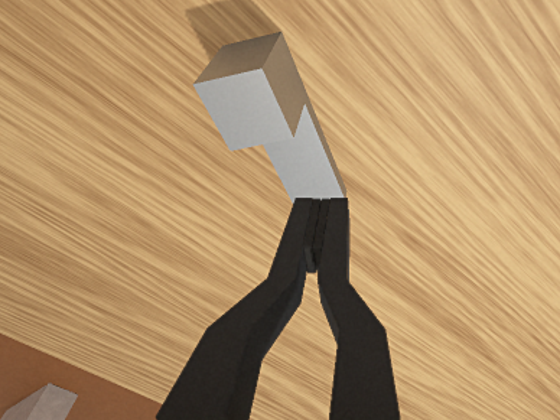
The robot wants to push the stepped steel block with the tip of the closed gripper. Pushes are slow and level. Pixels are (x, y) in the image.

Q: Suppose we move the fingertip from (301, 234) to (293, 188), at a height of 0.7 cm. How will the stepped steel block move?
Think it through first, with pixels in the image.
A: In the image, it goes mostly up.
The center of mass is at (272, 112). Projected to the push's height, it's at (276, 103).
The push's line passes through the center of mass.
Pushing up, through the center of mass, slides it with almost no turn.
Answer: It slides along with almost no turn.
